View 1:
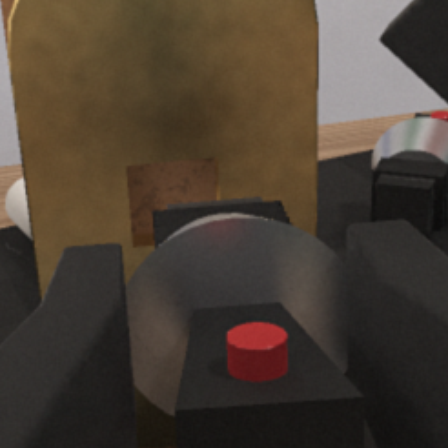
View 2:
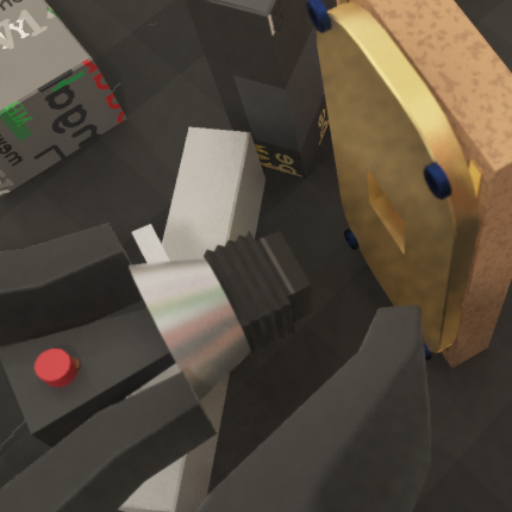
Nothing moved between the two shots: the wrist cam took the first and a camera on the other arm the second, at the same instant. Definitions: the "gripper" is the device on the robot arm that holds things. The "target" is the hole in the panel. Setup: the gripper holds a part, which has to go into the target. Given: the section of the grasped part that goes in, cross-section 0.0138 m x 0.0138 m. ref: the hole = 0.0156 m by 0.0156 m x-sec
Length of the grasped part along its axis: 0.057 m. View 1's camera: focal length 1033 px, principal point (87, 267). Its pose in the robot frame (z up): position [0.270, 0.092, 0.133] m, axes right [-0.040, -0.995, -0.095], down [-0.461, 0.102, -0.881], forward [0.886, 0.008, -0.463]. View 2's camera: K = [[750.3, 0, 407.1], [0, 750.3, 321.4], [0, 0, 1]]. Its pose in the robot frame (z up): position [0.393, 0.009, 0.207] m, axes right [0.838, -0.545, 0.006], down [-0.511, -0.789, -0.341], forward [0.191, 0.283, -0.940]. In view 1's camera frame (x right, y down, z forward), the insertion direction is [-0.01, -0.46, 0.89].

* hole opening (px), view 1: (174, 203)
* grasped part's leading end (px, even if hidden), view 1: (215, 242)
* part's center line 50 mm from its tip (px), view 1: (260, 413)
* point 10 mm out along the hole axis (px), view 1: (179, 228)
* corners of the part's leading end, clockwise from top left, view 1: (169, 204), (258, 197), (260, 278), (174, 285)
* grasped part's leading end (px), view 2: (297, 272)
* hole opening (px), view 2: (385, 212)
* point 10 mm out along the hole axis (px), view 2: (346, 233)
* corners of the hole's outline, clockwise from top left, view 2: (366, 167), (404, 222), (404, 254), (369, 202)
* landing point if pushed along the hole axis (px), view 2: (395, 218)
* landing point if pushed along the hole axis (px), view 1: (198, 180)

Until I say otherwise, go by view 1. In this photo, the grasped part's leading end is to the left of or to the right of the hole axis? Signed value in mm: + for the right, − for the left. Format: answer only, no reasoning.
5

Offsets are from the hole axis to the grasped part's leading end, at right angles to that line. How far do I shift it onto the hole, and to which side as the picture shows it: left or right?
5 mm to the left

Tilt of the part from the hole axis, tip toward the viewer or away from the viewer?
away

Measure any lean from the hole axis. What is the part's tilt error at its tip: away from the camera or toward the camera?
The tip is off by 5.3° away from the camera.

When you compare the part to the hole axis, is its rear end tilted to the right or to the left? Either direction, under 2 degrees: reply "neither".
neither

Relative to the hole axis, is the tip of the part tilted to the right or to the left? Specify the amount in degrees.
right, 0.5 degrees

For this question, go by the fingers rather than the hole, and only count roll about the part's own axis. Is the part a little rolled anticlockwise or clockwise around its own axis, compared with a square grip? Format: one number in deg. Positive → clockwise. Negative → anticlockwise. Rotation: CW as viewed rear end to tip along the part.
0.0

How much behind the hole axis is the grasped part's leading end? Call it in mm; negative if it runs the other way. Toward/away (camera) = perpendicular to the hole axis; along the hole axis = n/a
-3

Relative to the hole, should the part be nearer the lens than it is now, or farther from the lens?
Farther

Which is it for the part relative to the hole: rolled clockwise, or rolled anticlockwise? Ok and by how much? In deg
0.0 degrees

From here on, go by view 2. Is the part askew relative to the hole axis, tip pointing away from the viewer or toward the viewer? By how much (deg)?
away, 4.1 degrees
